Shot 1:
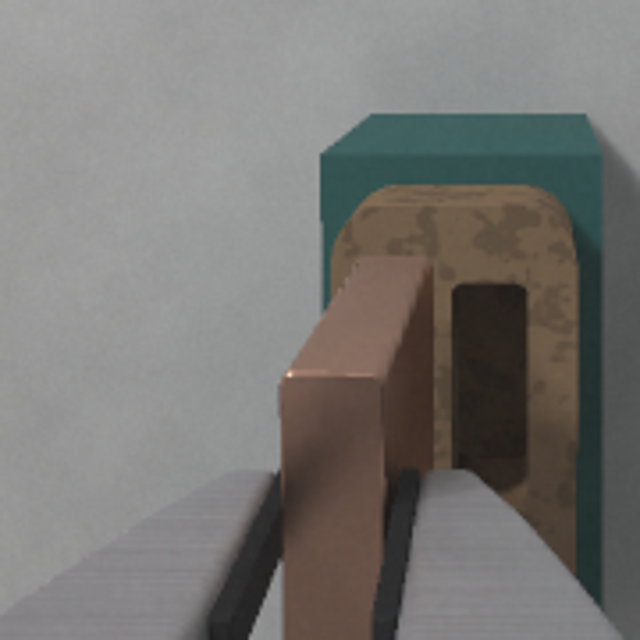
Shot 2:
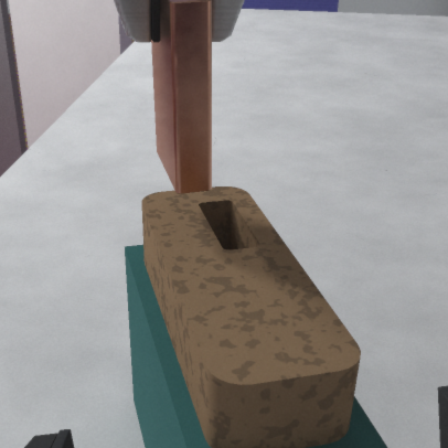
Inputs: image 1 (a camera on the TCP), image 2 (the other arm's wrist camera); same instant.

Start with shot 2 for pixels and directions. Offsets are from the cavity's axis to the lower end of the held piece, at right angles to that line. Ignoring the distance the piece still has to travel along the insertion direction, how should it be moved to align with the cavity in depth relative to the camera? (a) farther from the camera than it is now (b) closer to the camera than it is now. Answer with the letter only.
b

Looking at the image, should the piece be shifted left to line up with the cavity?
No

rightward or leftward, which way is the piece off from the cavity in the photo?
leftward

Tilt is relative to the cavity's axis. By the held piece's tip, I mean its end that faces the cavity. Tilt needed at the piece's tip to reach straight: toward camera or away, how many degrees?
Toward, 2°

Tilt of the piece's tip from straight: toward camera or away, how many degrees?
Away, 2°

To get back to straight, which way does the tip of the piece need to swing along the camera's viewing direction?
Toward the camera
